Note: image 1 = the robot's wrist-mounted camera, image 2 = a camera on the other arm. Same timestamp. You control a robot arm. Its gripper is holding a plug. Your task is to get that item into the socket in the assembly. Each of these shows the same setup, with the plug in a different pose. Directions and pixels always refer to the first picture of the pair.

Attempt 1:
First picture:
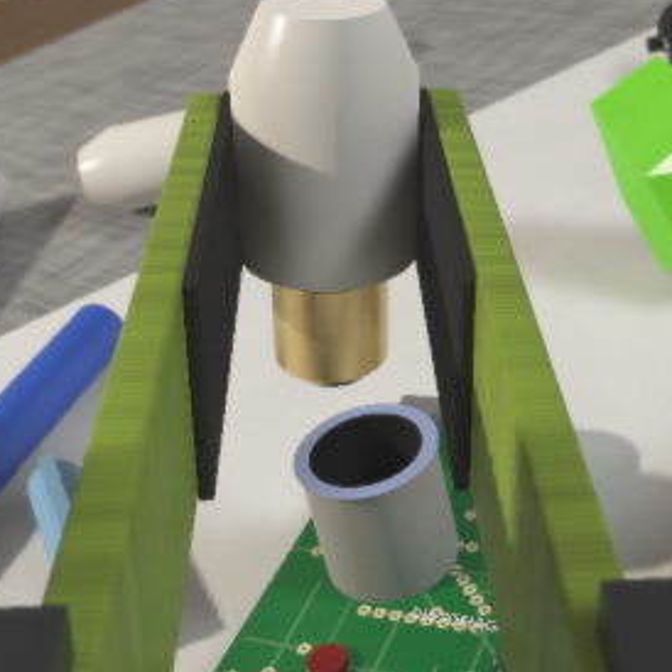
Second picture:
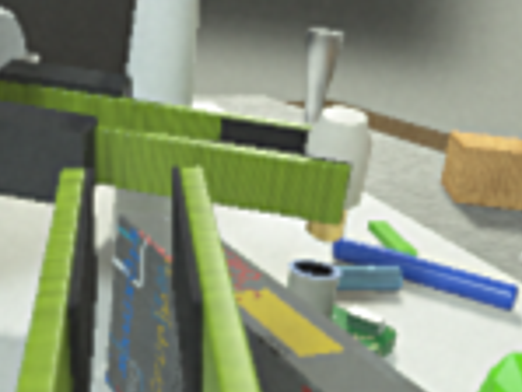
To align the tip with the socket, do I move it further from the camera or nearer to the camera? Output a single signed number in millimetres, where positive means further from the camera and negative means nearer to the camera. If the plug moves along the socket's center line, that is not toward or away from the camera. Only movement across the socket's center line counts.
-1
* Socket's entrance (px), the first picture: (365, 449)
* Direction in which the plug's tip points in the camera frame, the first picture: [0.00, 0.92, 0.40]

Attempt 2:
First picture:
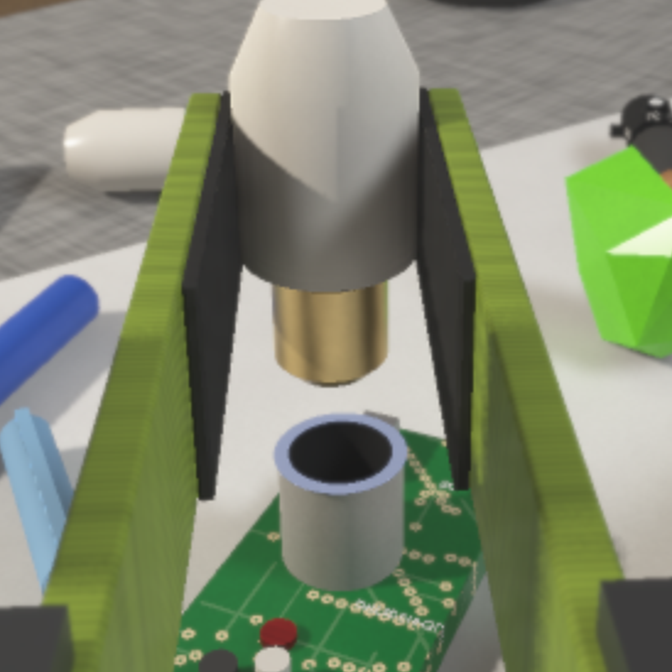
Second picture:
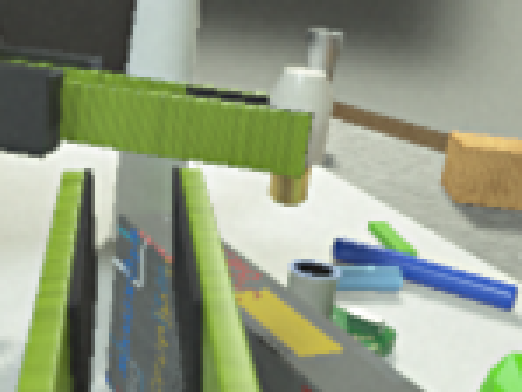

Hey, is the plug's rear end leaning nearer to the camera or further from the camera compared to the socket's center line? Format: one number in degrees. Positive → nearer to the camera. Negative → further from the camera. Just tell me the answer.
0

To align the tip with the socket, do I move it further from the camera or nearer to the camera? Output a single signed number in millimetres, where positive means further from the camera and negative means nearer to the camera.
12
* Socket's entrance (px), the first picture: (340, 451)
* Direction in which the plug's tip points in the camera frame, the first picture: [0.00, 0.92, 0.40]

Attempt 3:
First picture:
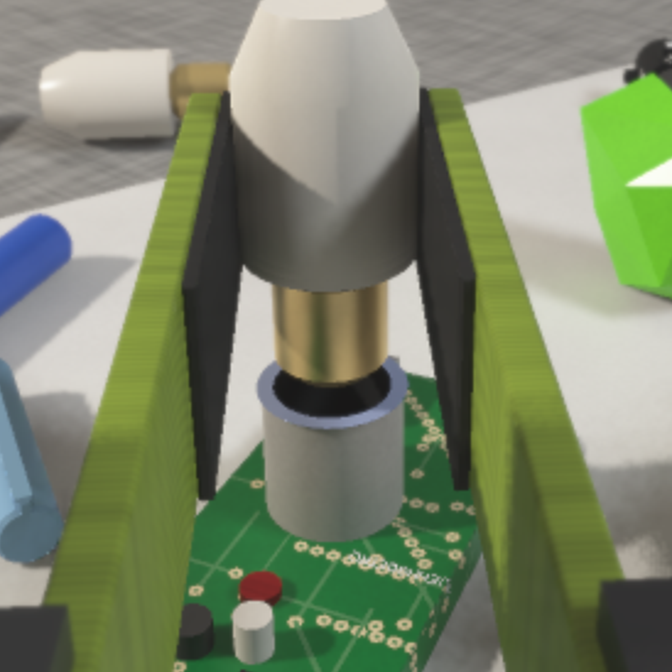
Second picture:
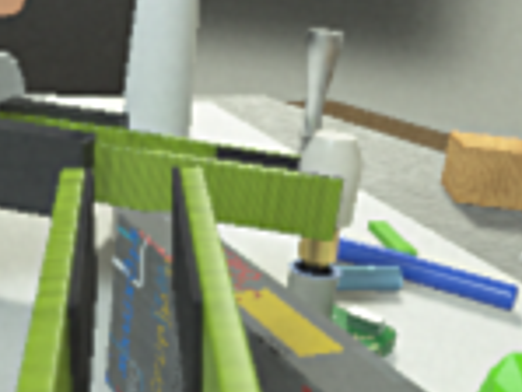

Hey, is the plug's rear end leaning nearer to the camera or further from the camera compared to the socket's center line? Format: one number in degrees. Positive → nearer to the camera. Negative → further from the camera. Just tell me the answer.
0

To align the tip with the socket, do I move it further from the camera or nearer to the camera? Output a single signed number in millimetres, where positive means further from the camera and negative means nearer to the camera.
0
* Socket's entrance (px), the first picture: (332, 384)
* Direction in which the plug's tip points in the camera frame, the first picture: [0.00, 0.92, 0.40]

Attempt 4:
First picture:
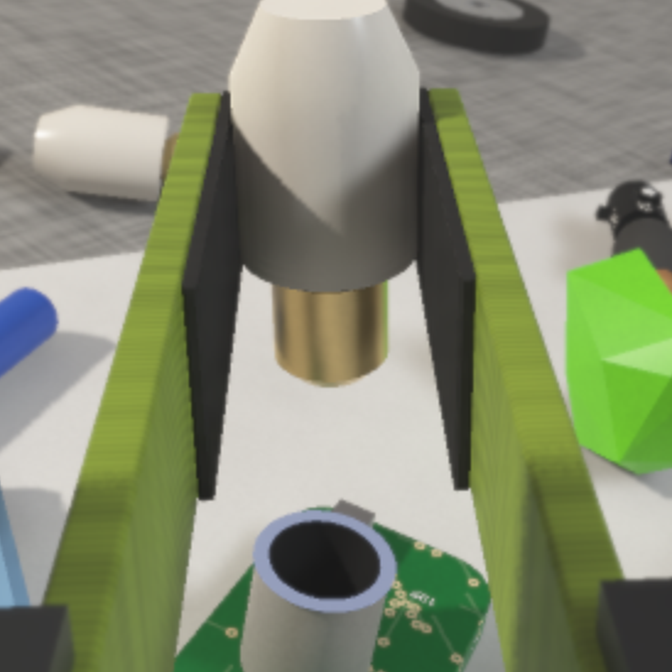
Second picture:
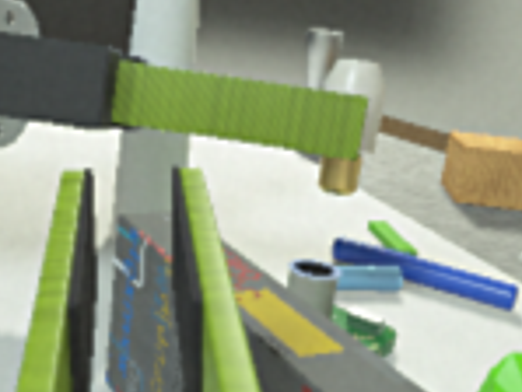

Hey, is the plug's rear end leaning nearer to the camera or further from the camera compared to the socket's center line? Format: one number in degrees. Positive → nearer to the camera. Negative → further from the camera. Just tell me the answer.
1

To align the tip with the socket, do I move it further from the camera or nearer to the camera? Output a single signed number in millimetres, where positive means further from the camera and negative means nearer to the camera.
-2
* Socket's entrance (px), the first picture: (324, 558)
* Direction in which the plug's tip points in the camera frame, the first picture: [0.00, 0.92, 0.40]

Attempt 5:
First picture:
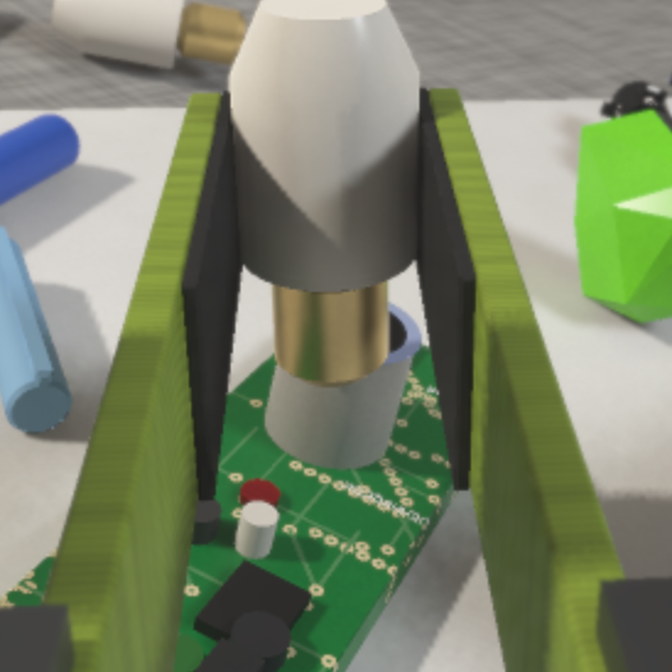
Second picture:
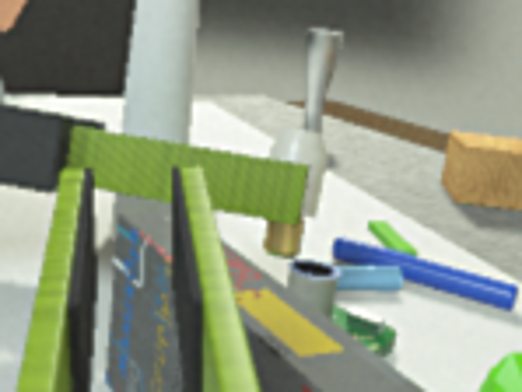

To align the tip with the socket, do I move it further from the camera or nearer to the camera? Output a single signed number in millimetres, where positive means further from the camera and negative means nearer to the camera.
12
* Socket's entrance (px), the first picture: (353, 324)
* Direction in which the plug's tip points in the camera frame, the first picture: [0.00, 0.92, 0.40]
